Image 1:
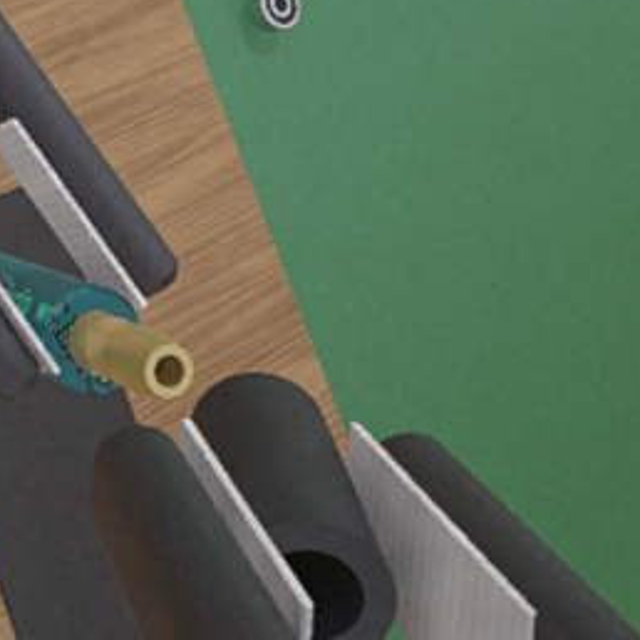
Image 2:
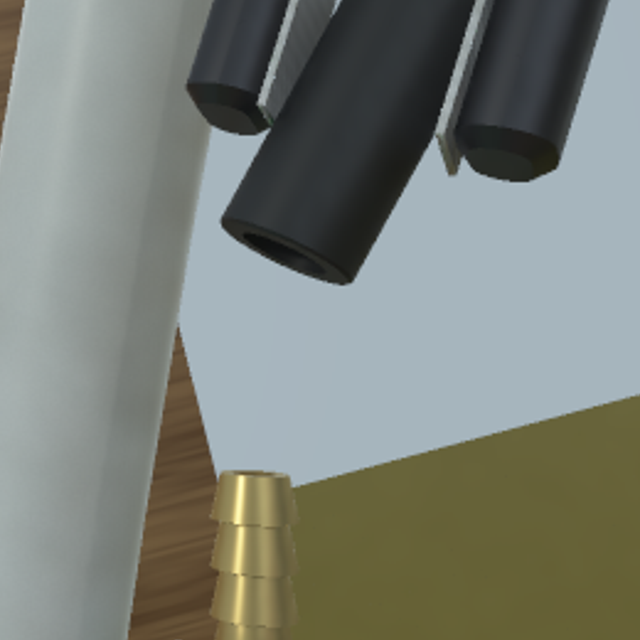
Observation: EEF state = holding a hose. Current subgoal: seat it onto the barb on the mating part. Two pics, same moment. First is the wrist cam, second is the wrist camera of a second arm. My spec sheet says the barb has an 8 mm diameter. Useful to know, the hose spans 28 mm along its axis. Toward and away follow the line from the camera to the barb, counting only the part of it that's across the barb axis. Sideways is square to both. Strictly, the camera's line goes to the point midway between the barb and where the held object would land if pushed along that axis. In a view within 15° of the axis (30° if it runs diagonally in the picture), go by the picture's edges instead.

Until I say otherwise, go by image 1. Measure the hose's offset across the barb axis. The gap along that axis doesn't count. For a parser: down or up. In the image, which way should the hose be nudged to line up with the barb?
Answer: up
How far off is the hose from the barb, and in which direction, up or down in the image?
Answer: 2.3 mm down
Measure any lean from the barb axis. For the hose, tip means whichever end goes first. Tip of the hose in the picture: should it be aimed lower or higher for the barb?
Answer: lower
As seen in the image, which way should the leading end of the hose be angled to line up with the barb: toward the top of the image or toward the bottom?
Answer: bottom
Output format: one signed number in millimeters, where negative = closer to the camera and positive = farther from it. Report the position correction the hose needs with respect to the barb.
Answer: 1.5
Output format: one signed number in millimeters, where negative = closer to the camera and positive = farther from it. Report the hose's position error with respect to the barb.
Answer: -1.5
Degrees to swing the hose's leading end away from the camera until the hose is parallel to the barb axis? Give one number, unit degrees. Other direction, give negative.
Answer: -17.7
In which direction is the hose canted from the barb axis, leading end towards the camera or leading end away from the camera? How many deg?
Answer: 17.7° away
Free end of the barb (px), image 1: (169, 371)
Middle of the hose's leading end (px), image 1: (257, 431)
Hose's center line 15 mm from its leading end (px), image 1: (282, 510)
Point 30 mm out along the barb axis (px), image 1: (330, 438)
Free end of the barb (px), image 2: (254, 473)
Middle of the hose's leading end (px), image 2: (283, 253)
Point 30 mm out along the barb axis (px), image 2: (255, 162)
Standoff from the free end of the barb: 21.2 mm
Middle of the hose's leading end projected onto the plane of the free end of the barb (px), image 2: (283, 474)
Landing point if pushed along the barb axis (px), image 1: (152, 384)
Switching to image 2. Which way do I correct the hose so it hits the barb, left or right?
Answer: left
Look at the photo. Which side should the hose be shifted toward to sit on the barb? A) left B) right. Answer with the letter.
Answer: A
